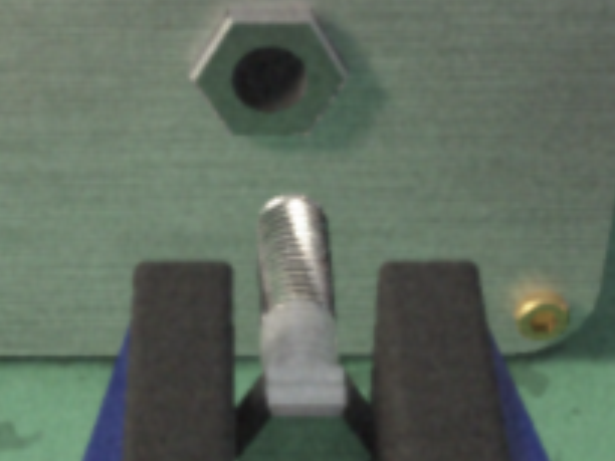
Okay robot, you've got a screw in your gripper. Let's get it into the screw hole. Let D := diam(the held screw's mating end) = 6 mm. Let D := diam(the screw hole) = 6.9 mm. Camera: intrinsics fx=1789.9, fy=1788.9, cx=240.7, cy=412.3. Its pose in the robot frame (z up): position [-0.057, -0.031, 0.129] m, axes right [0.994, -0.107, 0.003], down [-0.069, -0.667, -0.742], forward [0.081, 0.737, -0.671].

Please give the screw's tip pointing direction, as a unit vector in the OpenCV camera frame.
[-0.01, -0.67, 0.74]

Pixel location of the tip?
(292, 222)

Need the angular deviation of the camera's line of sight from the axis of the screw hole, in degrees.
32°

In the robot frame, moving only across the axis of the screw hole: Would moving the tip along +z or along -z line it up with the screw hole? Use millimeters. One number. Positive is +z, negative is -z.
2.3

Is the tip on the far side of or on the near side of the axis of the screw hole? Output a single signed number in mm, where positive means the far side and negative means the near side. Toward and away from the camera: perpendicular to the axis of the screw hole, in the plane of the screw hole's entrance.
2.4

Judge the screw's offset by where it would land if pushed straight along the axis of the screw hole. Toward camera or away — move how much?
2.4 mm toward the camera.

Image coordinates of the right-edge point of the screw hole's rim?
(308, 78)

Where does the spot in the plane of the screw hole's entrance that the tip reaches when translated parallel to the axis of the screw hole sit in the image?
(286, 102)

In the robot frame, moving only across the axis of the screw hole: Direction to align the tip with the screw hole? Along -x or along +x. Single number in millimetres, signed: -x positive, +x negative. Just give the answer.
1.5

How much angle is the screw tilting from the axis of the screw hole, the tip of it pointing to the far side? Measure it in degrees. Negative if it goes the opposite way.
0

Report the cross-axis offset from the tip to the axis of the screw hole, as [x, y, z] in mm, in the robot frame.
[-1.5, 0.2, 2.3]

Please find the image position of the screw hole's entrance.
(269, 79)

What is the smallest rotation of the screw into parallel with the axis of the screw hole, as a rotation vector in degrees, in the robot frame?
[0, 0, 0]

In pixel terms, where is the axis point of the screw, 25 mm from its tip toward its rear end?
(303, 427)

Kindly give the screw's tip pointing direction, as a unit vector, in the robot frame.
[0.10, 1.00, 0.00]

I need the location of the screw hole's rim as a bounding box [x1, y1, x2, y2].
[231, 46, 307, 112]

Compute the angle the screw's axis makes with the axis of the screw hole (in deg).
0°
